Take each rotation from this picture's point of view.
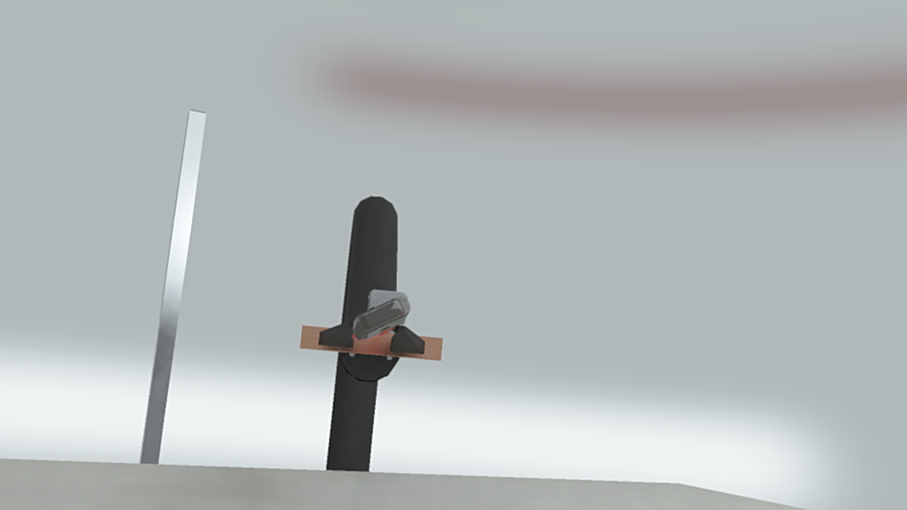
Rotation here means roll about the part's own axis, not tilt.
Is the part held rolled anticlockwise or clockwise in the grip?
Anticlockwise
